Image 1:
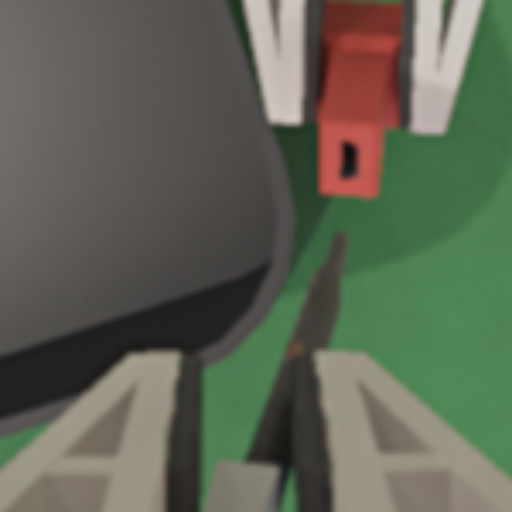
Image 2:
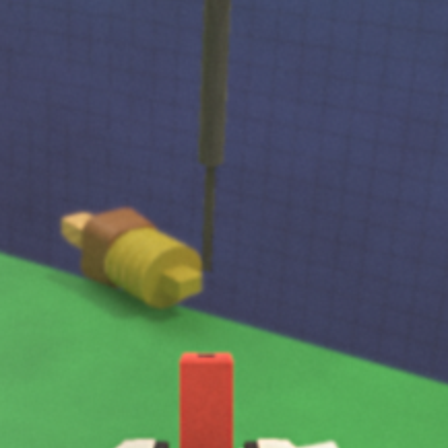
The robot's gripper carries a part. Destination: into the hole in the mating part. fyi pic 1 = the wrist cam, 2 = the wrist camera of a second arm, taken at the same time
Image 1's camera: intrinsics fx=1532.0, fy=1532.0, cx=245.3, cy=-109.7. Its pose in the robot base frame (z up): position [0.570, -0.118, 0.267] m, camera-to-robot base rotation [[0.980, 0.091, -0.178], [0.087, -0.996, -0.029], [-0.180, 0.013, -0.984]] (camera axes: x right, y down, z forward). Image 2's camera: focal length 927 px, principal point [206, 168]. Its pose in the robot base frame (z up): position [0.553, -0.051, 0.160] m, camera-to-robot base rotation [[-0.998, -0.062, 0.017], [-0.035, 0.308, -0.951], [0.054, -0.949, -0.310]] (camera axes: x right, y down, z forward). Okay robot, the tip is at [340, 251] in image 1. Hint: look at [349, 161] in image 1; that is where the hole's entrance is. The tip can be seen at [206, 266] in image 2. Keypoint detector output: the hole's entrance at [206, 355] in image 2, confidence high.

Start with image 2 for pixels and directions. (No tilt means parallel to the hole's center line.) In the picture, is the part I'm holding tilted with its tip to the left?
Yes
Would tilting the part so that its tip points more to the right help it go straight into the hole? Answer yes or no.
yes
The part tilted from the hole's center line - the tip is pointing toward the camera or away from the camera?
Away
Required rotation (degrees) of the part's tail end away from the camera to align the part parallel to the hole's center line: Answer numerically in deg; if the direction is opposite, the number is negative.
+21
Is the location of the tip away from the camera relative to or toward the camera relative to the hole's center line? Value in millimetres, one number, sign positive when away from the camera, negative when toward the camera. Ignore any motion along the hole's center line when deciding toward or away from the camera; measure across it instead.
+3.2
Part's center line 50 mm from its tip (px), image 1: [262, 484]
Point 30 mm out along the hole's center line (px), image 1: [323, 360]
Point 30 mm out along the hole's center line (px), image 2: [206, 114]
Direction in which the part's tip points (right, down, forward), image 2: [-0.04, 0.97, 0.23]
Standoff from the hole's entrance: 11.0 mm
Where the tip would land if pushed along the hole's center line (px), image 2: [206, 353]
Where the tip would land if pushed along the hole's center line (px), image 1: [349, 185]
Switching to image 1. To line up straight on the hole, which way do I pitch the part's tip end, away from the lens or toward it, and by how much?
Toward the lens, 20°
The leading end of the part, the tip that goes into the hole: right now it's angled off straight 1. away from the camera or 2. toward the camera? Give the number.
1
